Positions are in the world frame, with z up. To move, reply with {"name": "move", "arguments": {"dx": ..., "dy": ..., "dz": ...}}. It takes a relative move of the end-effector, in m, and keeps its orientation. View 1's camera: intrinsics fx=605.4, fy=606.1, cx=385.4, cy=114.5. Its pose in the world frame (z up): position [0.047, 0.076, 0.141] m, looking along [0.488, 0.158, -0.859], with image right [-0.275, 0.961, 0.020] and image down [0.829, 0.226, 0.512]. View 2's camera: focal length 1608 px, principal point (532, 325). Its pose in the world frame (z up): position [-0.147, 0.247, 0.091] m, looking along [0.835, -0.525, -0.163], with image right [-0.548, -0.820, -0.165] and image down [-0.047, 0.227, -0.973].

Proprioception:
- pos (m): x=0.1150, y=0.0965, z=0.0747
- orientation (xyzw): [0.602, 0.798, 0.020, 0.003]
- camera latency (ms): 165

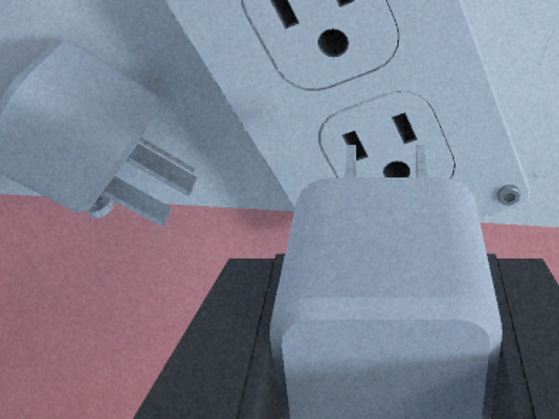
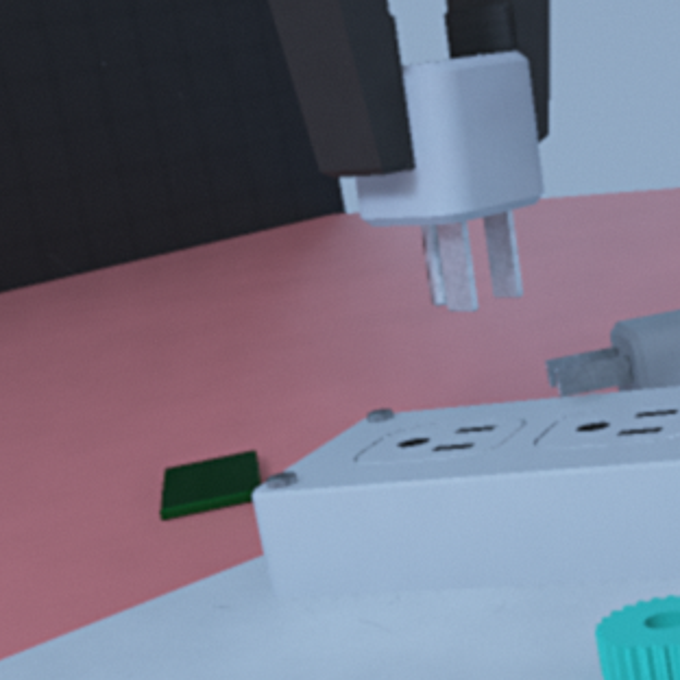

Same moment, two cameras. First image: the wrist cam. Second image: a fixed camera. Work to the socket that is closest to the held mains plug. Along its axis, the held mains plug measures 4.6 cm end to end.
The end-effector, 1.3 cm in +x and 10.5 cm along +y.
{"name": "move", "arguments": {"dx": 0.0130, "dy": 0.1050, "dz": 0.0000}}
